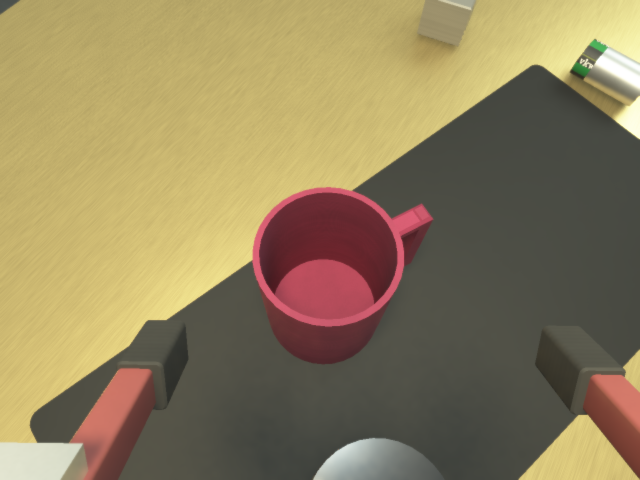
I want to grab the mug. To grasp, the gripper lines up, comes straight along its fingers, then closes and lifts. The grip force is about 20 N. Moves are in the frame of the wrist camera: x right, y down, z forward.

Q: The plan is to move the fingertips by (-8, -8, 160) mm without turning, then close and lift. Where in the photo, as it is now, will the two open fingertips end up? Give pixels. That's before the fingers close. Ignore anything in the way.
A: (250, 270) and (399, 272)

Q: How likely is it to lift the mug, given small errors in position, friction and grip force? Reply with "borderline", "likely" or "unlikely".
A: likely
